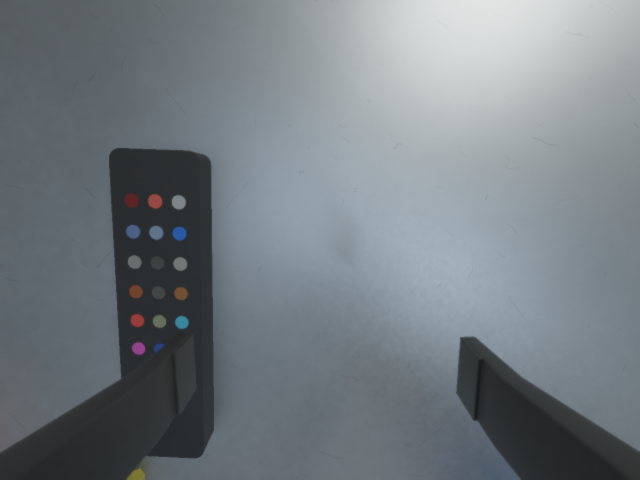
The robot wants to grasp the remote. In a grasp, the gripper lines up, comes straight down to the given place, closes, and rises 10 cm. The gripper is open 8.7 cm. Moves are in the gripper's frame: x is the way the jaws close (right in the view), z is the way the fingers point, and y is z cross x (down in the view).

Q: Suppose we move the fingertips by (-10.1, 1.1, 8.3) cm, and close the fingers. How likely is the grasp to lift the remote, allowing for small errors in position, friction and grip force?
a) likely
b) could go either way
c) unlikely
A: a

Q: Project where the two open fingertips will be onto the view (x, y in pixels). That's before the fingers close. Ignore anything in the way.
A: (77, 304) and (226, 306)

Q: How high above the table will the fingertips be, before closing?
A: 0.3 cm

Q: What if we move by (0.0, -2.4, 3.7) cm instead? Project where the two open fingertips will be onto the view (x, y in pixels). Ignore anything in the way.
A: (225, 265) and (428, 267)

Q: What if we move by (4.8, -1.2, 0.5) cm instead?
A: (340, 322) and (601, 325)
